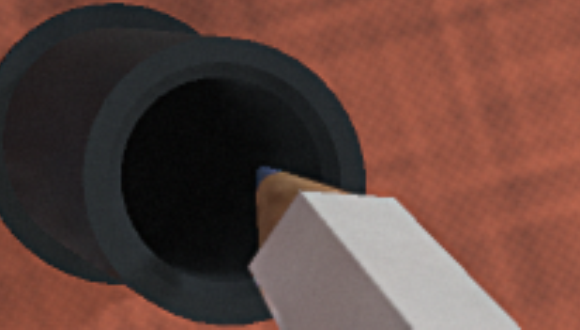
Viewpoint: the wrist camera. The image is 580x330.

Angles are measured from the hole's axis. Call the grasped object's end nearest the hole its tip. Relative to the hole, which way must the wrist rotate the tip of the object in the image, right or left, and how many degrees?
Left, 3 degrees
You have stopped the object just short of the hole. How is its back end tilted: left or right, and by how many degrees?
Left, 3°
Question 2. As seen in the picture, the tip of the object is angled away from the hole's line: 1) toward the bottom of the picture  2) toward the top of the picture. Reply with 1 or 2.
2
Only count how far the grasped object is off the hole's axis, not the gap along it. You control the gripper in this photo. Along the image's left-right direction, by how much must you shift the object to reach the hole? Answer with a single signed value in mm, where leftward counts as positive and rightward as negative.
+3 mm
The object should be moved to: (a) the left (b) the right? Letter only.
a
